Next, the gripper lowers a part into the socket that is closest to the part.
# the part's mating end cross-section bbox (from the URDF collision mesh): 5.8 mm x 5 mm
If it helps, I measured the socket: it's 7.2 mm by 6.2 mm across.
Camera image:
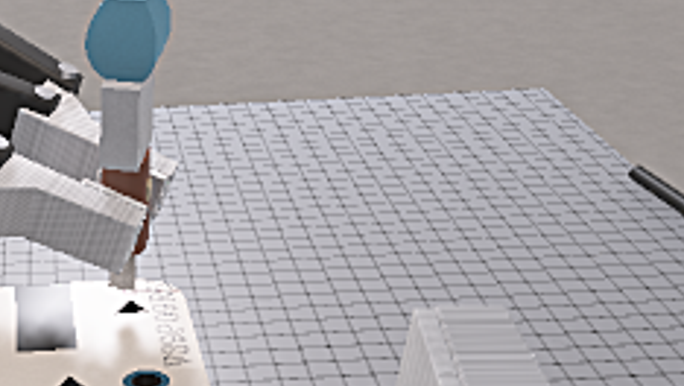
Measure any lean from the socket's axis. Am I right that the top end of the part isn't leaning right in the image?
No

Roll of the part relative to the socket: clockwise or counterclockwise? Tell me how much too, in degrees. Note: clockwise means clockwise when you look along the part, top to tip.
Hard to tell from this view: probably between 55° clockwise and 4° clockwise. A closer look or another angle would help.

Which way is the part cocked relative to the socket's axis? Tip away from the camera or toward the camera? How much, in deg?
Away, 4°

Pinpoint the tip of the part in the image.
[123, 285]

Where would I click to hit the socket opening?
[131, 308]

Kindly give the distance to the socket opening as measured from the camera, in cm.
27.5 cm

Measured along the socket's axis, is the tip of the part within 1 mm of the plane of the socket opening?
No

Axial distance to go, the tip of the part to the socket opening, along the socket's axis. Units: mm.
5.4 mm

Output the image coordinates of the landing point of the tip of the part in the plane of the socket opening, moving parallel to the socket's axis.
[124, 308]

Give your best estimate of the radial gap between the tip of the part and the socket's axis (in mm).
1.5 mm
